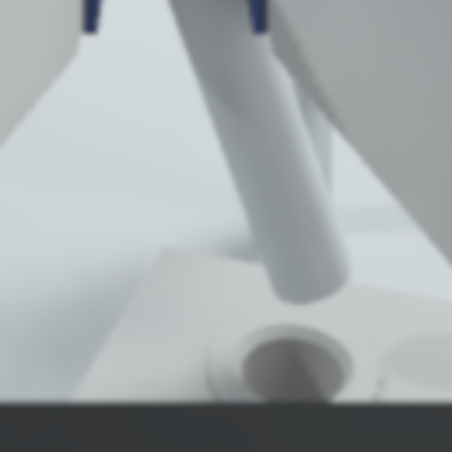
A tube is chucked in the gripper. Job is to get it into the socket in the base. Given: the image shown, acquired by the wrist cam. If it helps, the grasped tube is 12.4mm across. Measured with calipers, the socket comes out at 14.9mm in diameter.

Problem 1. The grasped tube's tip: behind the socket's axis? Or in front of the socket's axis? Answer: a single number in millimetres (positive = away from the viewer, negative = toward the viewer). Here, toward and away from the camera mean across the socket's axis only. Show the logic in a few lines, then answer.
Leading end at (312, 275), socket at (292, 363)
Gap along the axis ≈ 12.7 mm
Pushed straight in, it lands at (311, 356)
Its miss has a component of 8.8 px away from the viewer
Scale that way ≈ 4.59 px/mm
Offset = 8.8 / 4.59 = 1.9 mm
=> 1.9
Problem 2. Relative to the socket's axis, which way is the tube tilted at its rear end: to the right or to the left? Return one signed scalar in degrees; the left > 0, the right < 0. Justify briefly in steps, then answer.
Leading end at (312, 275)
30 mm back along its center line: (245, 88)
If it were straight, that would be at (316, 77)
The difference has a component of 70.0 px to the left
At about 7.12 px/mm, that's 70.0 / 7.12 = 9.8 mm
Its rear end leans asin(9.8 / 30) = 19° that way, so its leading end points to the right
=> 19
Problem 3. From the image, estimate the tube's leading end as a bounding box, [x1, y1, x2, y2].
[272, 247, 353, 304]
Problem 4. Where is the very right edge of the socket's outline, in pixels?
(344, 367)
